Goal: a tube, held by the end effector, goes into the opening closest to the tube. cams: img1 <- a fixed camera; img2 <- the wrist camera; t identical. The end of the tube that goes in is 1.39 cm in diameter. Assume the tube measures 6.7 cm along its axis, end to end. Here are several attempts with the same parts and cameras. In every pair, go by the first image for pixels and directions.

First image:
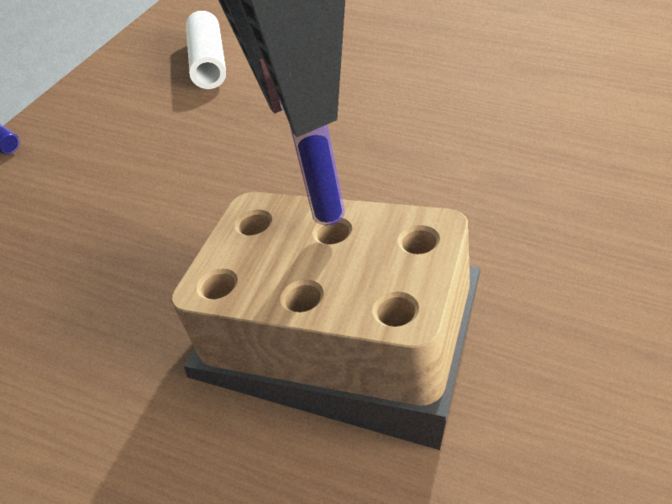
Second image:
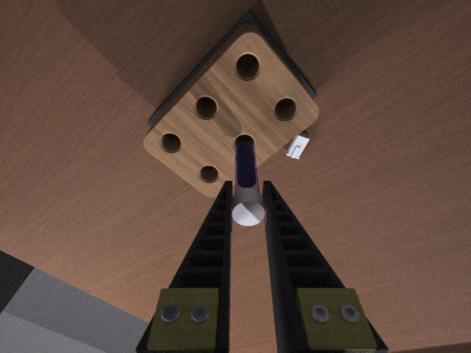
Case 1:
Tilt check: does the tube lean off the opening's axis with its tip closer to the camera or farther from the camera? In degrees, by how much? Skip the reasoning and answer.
0°
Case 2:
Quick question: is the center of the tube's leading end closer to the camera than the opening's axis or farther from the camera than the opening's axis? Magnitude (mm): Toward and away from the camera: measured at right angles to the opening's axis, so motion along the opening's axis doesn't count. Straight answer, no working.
0 mm
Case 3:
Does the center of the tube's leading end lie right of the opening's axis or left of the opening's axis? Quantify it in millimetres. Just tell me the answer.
0 mm
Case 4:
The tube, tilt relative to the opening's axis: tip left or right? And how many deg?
0°
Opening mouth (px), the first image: (332, 230)
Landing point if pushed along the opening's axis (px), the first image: (332, 230)

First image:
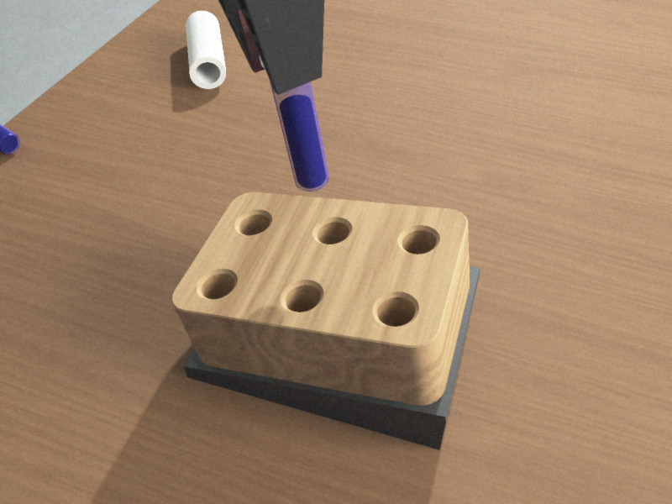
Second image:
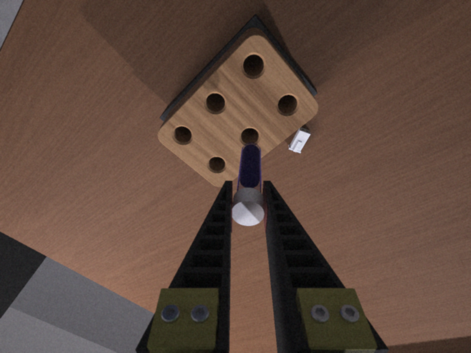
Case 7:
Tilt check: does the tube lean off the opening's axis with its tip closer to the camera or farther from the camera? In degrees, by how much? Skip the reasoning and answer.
3° farther
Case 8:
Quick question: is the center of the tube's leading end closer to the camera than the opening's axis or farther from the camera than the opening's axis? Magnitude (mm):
1 mm closer
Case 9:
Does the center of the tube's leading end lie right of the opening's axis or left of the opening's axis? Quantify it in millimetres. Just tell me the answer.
3 mm left
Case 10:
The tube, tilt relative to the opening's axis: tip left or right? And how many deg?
1° left
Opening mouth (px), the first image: (332, 230)
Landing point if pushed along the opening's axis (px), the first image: (324, 233)

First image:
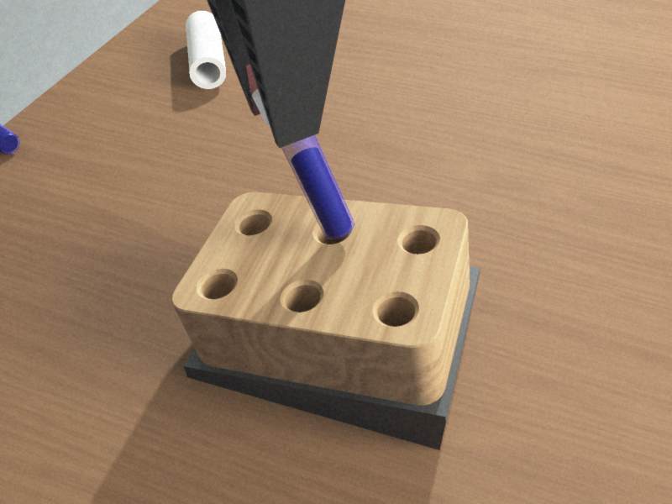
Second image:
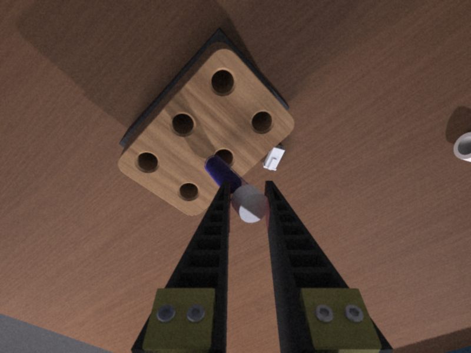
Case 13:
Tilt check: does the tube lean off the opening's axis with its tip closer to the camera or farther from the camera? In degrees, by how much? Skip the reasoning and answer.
12° closer
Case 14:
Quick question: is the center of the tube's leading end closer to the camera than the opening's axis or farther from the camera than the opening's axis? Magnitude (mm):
7 mm closer
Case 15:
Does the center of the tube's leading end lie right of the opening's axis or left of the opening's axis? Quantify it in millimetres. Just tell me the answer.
3 mm right
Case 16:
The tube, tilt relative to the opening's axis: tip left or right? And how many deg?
11° right
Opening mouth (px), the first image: (332, 230)
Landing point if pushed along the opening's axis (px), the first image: (341, 239)
